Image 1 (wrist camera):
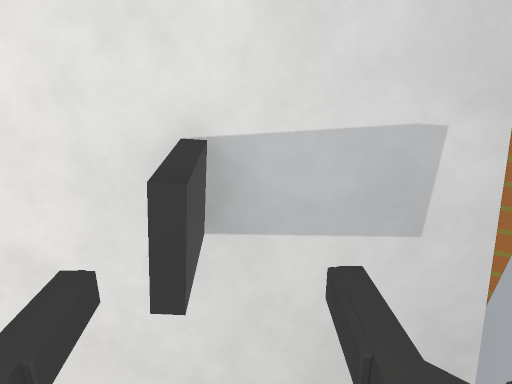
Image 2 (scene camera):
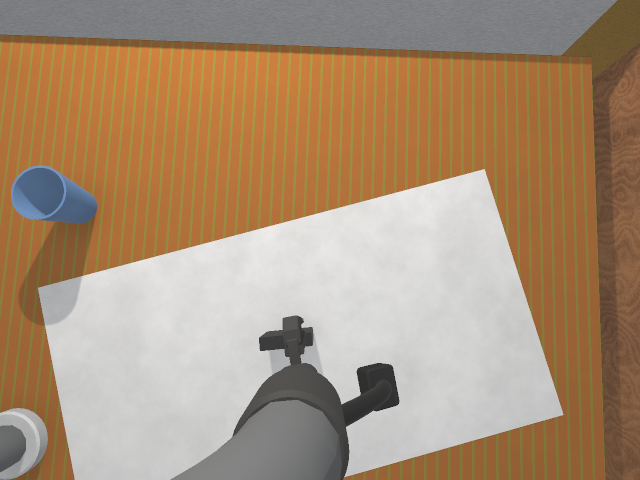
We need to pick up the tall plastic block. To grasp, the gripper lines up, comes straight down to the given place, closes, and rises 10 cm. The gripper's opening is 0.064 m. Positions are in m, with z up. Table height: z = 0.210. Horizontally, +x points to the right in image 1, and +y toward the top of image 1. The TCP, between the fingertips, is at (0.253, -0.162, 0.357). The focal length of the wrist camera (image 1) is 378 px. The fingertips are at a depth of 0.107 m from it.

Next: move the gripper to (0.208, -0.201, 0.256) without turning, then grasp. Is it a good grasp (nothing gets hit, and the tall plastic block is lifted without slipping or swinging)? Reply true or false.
true

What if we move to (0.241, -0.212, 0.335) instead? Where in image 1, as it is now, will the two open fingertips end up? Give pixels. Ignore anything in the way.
(106, 363) and (274, 360)

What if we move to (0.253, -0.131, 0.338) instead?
(107, 161) and (320, 159)

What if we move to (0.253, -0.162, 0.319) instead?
(136, 227) and (305, 224)

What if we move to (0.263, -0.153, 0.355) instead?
(136, 251) and (364, 248)
